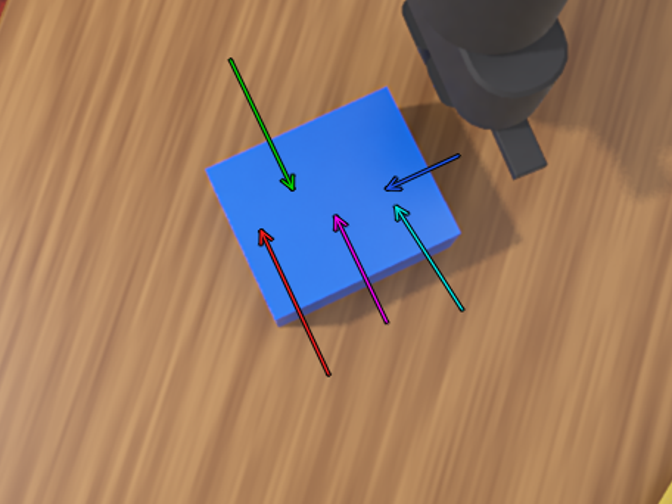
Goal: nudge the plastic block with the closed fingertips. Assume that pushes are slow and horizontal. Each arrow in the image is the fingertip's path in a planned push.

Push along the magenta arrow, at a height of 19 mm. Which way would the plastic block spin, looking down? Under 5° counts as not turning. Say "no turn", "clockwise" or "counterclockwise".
no turn
